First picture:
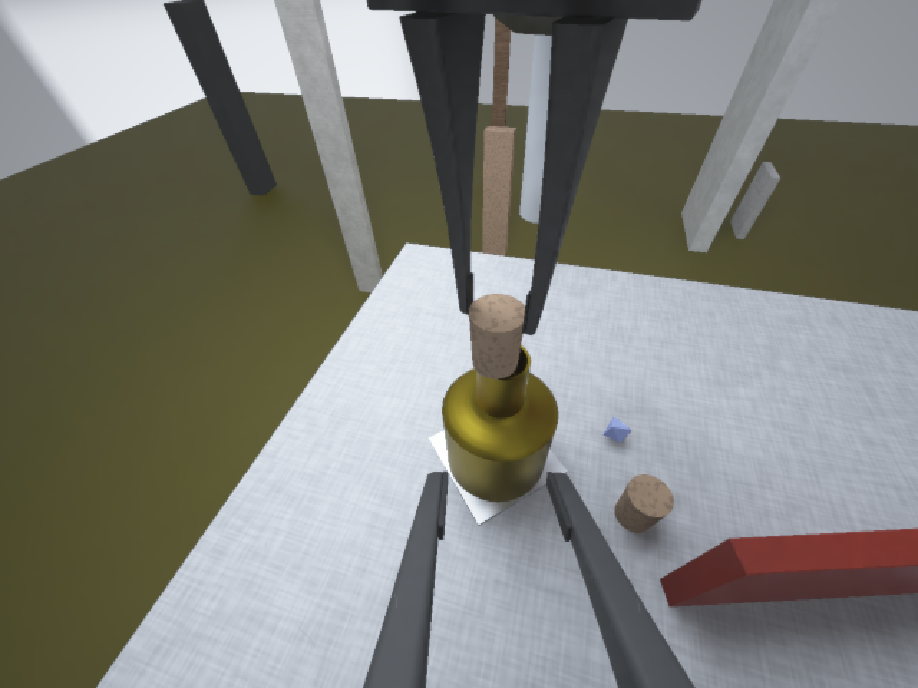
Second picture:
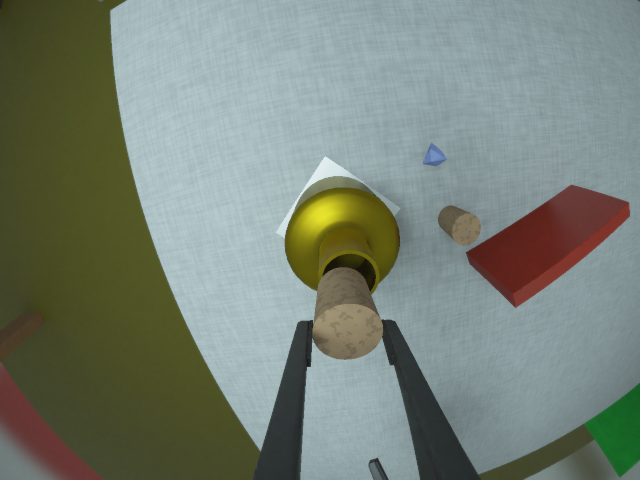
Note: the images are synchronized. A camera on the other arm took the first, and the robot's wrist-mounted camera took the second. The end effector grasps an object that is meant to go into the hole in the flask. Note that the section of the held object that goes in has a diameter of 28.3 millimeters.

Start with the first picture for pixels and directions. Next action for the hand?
Shift the object 5.3 mm right and 4.1 mm to the far side. Then slide it straight in.
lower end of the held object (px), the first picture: (494, 361)
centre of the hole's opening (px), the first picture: (503, 359)
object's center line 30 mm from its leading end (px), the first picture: (496, 324)
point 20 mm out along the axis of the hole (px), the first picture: (505, 335)
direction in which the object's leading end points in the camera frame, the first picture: [0.03, 0.65, 0.76]
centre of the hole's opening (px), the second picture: (349, 278)
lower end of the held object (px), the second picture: (342, 289)
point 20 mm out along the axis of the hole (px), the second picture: (352, 297)
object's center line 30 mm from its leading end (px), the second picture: (346, 321)
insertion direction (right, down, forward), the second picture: [0.01, -0.32, 0.95]
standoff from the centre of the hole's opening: 1.9 mm
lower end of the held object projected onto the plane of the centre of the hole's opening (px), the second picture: (342, 288)
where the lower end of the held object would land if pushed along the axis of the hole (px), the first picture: (494, 363)
